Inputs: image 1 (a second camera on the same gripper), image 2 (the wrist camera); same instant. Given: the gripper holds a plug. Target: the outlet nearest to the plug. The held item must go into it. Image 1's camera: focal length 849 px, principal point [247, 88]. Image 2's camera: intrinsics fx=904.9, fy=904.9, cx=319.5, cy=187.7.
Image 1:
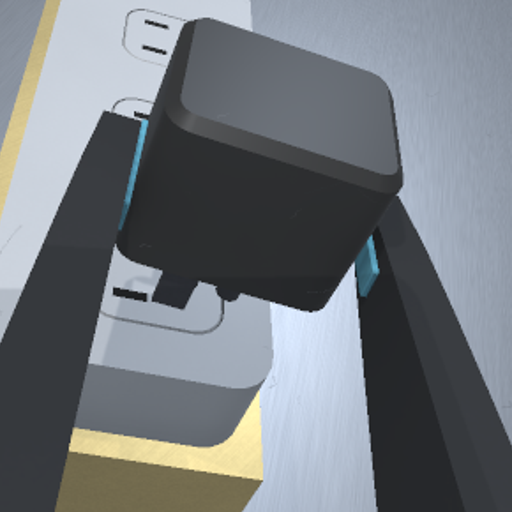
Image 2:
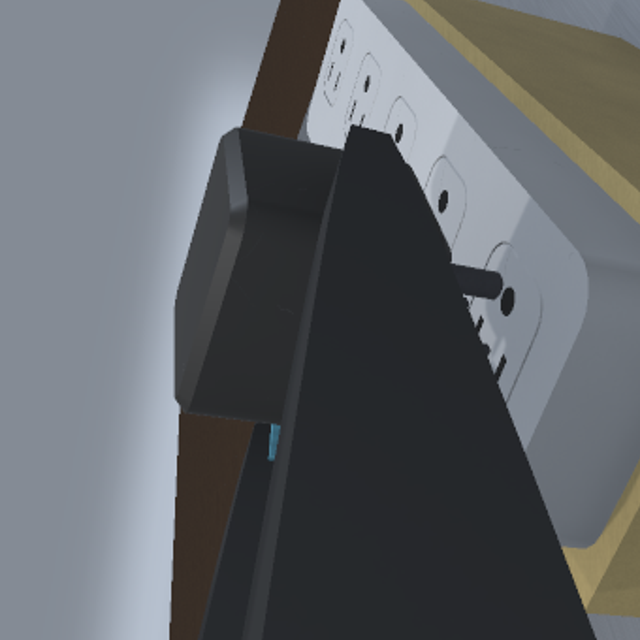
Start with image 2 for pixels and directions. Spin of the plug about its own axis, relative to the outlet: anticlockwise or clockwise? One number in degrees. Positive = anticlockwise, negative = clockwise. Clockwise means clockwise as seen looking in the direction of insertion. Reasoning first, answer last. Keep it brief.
Across its leading end, its midline runs from [466, 351] to [502, 275]
Matched to the outlet, that would run from [468, 353] to [501, 272]
So it's rolled about 5° clockwise
Answer: -5
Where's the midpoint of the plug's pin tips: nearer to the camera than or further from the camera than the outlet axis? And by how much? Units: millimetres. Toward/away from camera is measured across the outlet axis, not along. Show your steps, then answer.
Image 2: leading end at [484, 314], outlet at [496, 328]
Image 1: leading end at [197, 284], outlet at [157, 274]
Let g be the gap along the axis, d the offset away from image 2's camera, and s the offset downward in image 2
s ≈ -2.2 mm
In image 2 it looks 2.3 mm out along the axis: 0.89 g + 0.45 d = 2.3
In image 1 it looks 7.8 mm across the axis (right is positive): -0.69 d - 0.72 s = 7.8
Solving: g = 7.1 mm, d = -9.0 mm
Answer: Nearer, 9.0 mm
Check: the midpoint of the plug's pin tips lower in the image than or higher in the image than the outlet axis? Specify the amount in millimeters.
Higher, 2.2 mm
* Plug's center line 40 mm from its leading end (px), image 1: [271, 134]
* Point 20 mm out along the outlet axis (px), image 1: [186, 206]
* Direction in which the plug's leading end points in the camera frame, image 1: [-0.34, 0.75, 0.57]
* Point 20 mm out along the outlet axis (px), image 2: [393, 312]
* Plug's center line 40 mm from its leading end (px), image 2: [257, 274]
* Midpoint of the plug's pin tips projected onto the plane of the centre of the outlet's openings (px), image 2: [522, 320]
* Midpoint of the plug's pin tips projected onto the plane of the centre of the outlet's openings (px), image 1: [186, 307]
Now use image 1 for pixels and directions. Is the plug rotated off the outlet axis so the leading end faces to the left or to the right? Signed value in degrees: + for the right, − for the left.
-1
